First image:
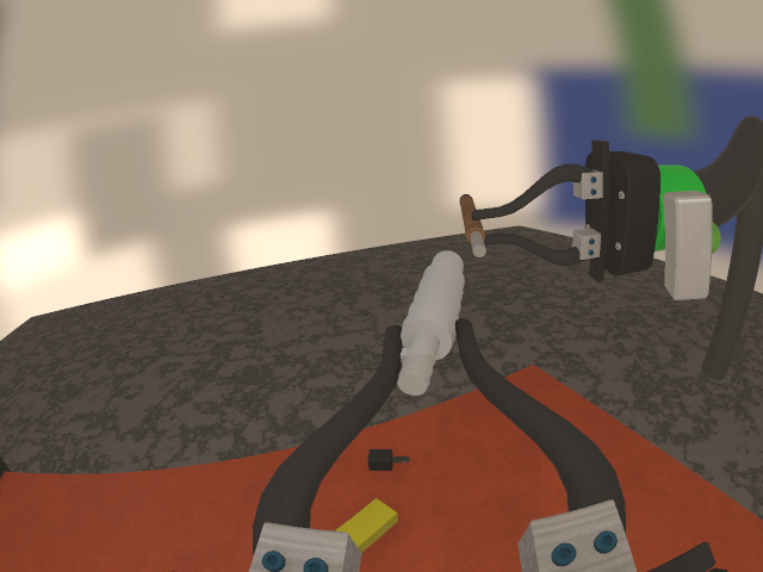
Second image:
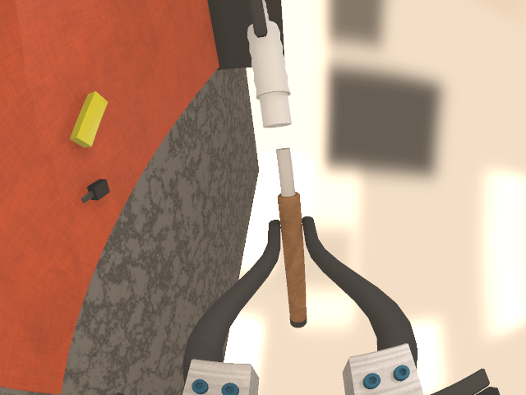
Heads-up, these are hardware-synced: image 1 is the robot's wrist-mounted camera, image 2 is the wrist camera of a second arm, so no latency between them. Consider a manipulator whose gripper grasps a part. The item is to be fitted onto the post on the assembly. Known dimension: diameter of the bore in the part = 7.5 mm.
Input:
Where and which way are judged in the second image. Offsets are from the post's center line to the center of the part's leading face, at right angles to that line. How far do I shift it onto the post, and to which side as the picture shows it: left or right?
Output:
1.3 mm to the right
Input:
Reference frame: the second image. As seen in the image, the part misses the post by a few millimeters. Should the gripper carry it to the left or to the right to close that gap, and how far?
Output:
To the right, 1.3 mm
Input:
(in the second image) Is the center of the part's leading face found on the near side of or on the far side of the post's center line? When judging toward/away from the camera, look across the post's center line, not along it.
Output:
Far side
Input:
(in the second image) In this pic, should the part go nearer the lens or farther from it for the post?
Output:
Nearer
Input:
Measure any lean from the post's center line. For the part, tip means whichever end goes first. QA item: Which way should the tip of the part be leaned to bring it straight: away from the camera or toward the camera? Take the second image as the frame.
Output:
The tip should be leaned 7° away from the camera.
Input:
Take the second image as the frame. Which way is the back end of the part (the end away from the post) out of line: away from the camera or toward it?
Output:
Away from the camera
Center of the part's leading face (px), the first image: (447, 265)
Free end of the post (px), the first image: (479, 251)
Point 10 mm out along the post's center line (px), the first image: (481, 258)
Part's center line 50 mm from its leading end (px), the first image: (431, 323)
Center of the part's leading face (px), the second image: (277, 125)
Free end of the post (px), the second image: (283, 148)
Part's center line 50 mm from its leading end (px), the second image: (265, 42)
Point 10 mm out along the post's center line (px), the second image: (280, 127)
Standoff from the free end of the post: 10.9 mm
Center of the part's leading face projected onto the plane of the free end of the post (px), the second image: (280, 145)
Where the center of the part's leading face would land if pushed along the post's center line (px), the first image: (447, 256)
